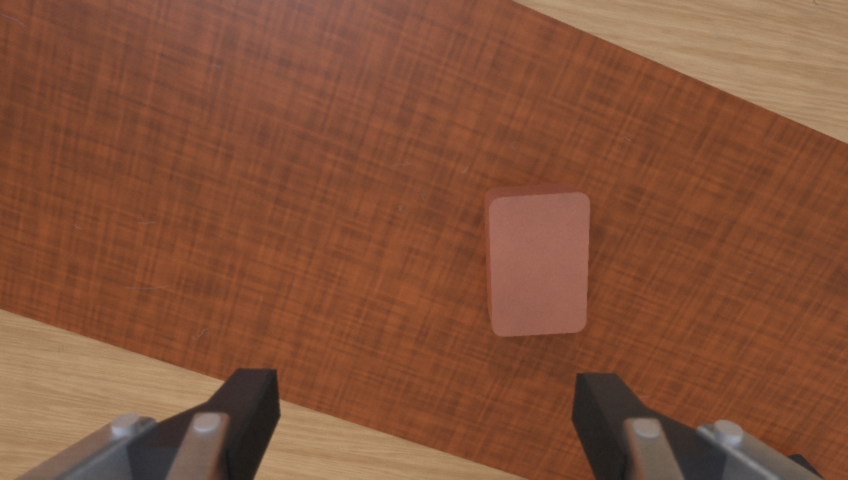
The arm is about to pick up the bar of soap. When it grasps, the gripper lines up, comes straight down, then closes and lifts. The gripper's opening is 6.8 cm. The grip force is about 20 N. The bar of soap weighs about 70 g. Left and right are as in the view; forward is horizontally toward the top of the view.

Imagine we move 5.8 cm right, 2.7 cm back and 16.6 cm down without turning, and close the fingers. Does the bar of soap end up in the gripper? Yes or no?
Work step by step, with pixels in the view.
Open fingertips: (470, 257) and (594, 259)
Their height above the table: 0.5 cm
Way in: clear.
The fingers overlap it by 1.8 cm from their tips.
Width at the pads: 5.0 cm
Once gripped, the pads press on it about 5° from head-on.
Weight: about 70 g
Center of mass: (534, 260), 0.1 cm horizontally from the middle of where it's gripped
The pads can hold that.
Answer: Yes
